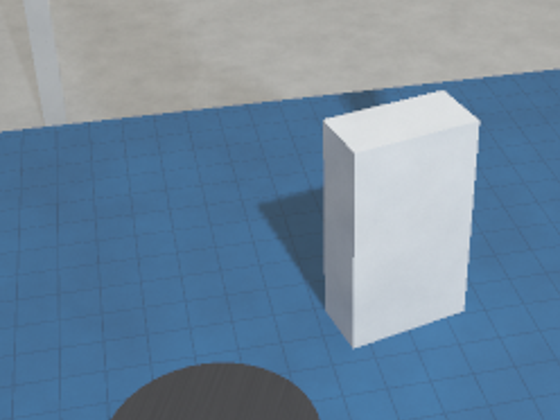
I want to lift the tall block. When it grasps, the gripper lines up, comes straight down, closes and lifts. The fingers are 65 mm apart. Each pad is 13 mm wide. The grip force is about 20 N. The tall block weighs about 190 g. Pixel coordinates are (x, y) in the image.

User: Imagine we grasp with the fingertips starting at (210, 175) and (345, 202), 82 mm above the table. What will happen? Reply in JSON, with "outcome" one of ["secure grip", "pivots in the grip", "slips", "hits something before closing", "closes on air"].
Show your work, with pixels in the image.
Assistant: Way in: a finger hits the tall block at (354, 153).
Answer: {"outcome": "hits something before closing"}
